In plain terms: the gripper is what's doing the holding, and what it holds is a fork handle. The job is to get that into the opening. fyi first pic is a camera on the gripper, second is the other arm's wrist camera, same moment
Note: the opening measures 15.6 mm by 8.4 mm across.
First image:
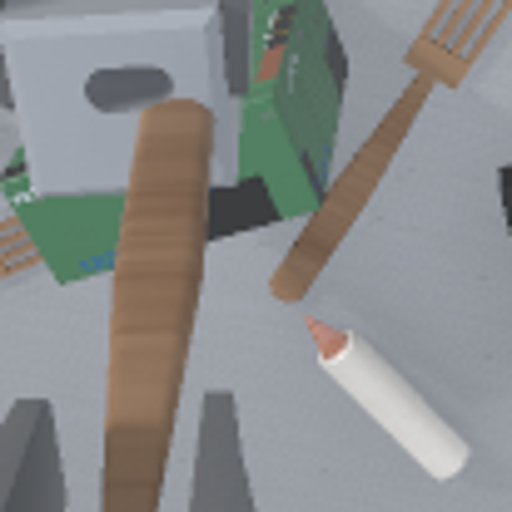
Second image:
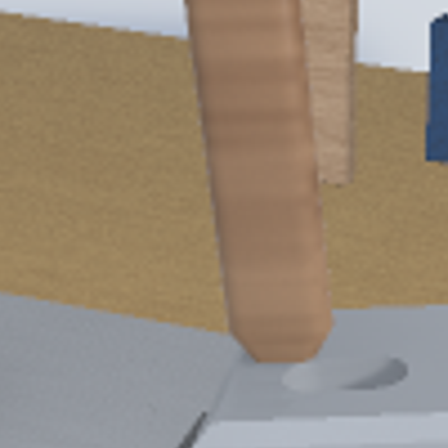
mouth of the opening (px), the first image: [129, 89]
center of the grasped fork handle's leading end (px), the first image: [178, 108]
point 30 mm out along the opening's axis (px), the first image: [110, 168]
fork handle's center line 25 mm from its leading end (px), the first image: [168, 188]
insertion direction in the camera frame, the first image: [-0.03, -0.56, 0.83]
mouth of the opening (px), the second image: [345, 373]
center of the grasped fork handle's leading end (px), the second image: [284, 357]
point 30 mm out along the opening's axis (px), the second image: [315, 140]
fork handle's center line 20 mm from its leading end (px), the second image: [266, 203]
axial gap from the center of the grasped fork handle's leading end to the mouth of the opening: 0.8 mm
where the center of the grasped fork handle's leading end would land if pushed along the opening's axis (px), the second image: [285, 362]
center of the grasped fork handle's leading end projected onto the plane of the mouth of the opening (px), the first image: [178, 106]
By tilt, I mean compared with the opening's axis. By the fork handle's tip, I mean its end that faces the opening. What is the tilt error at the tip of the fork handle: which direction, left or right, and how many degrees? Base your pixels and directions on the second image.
Left, 2°
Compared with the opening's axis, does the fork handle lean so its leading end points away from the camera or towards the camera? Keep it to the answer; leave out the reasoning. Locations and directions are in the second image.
towards
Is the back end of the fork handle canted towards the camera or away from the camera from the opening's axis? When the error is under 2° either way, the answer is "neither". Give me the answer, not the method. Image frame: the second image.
away
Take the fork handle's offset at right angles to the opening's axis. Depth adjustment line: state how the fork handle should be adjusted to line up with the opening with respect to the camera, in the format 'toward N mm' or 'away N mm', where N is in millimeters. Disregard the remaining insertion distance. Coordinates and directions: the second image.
toward 5.4 mm
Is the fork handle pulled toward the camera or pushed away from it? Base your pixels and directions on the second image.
pushed
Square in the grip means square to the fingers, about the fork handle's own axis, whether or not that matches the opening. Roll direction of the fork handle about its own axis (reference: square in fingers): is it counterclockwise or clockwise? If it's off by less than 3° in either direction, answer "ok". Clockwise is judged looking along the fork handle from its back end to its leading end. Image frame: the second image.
ok
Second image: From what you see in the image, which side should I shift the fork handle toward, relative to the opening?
The right
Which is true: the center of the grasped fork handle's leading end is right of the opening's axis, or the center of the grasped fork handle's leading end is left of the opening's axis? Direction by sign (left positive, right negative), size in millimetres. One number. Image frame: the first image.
-8.9
